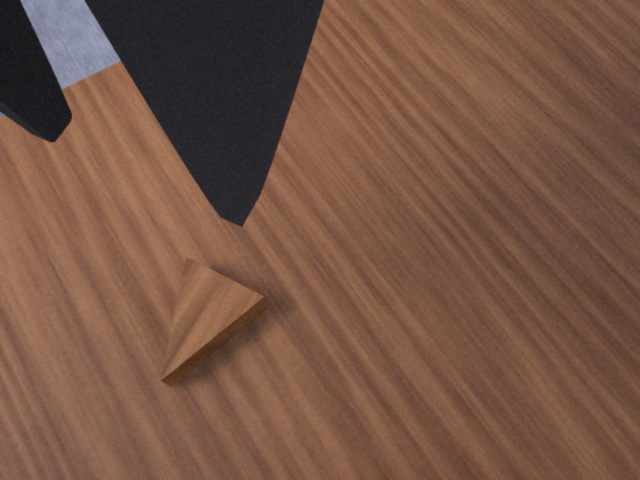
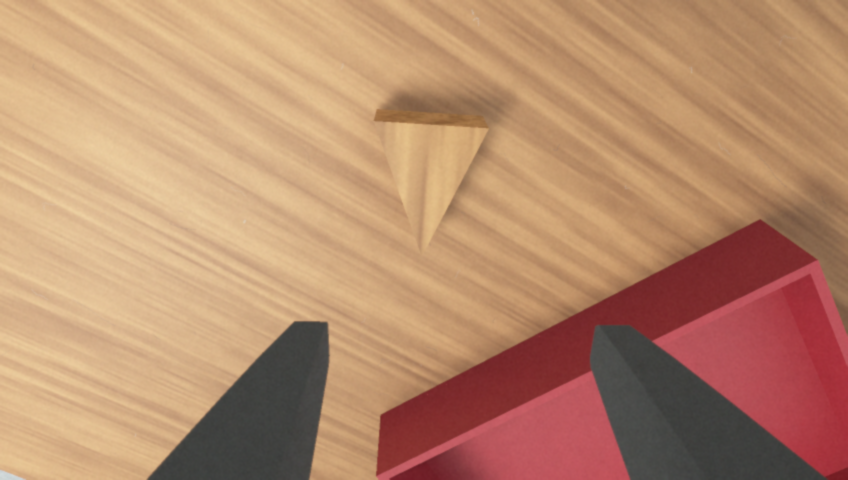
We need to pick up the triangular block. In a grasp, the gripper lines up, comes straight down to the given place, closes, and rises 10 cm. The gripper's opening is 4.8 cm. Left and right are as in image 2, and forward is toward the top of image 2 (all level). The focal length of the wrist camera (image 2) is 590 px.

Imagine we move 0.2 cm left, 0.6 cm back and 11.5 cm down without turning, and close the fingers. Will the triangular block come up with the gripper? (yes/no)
no

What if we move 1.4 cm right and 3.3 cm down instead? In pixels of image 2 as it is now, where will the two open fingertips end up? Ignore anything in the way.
[407, 258] and [612, 261]
